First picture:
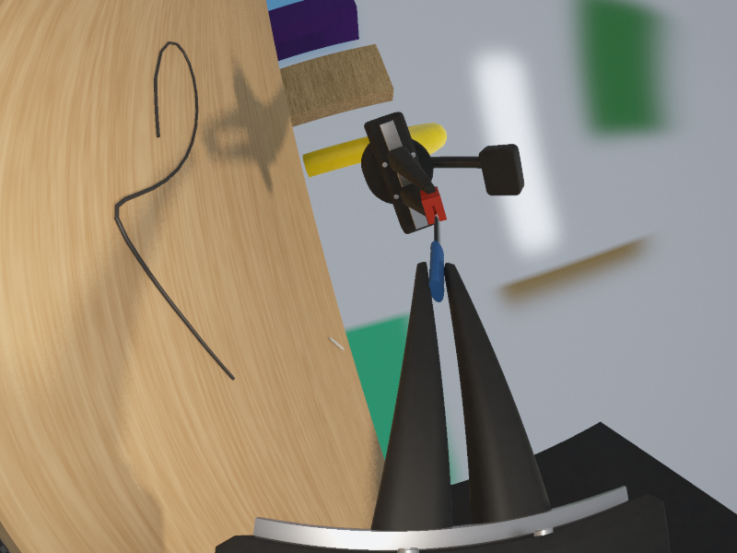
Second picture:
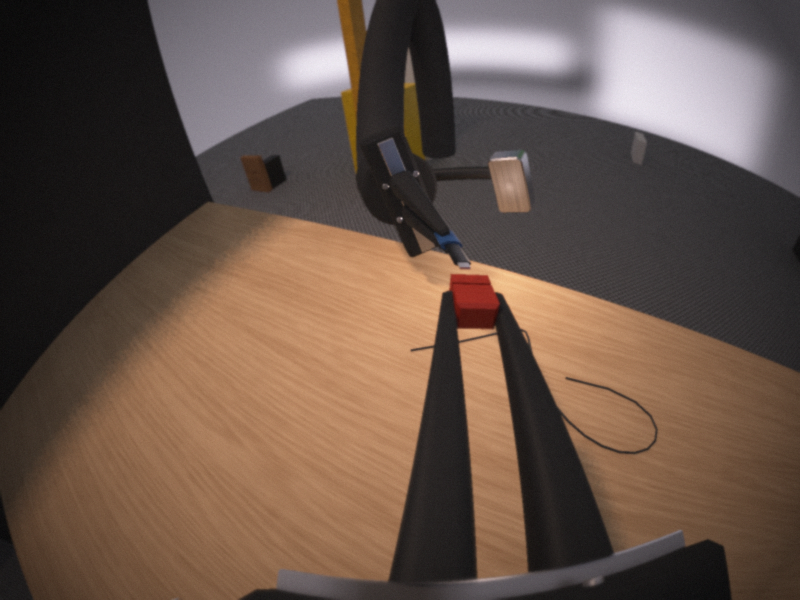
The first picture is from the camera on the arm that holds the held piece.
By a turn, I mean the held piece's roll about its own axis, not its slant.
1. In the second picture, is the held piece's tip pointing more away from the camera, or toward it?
toward
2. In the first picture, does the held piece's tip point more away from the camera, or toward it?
away
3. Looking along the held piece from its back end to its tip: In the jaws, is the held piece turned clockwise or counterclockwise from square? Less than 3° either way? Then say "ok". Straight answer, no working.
counterclockwise
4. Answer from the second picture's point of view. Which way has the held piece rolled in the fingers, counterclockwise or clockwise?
clockwise
